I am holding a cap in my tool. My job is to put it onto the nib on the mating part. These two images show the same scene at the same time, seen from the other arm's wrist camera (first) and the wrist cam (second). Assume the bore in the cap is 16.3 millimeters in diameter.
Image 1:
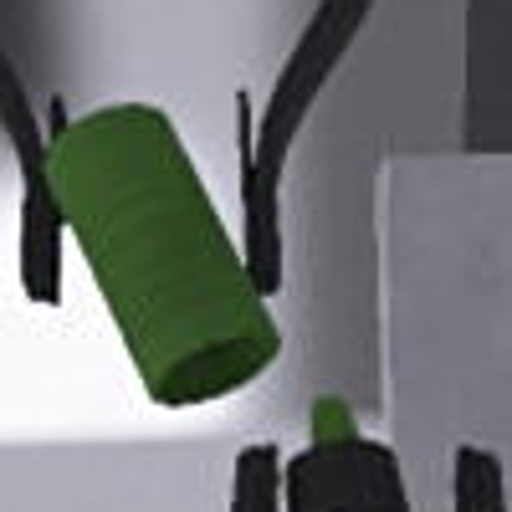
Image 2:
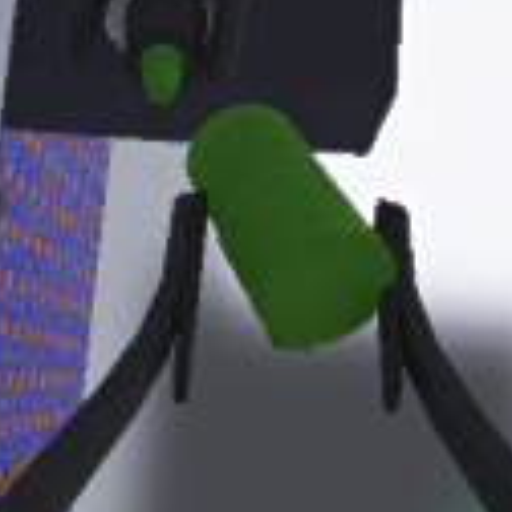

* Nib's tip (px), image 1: (329, 405)
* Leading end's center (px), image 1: (216, 370)
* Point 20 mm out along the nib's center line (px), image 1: (308, 279)
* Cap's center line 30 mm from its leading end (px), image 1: (128, 190)
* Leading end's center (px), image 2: (241, 155)
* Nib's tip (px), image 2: (160, 93)
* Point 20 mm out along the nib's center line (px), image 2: (154, 172)
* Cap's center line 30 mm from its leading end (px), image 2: (311, 261)
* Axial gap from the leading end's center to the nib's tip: 10.3 mm
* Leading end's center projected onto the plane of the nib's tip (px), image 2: (240, 116)
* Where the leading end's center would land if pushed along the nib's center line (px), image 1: (223, 437)
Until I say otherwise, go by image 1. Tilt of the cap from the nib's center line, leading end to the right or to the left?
Right
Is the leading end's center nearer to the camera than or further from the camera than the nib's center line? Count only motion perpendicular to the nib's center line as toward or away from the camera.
Further
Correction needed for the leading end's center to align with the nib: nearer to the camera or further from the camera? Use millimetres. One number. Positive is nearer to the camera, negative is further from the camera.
+4.1
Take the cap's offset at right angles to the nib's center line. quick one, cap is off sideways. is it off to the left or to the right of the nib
to the left
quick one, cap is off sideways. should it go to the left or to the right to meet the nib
to the right
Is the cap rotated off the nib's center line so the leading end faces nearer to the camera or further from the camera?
Further
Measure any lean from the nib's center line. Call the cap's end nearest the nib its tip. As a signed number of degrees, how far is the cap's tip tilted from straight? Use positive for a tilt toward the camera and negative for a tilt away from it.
-10.7°
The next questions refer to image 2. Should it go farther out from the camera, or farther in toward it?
Farther in toward the camera, 4.4 mm.
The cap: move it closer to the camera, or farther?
Closer
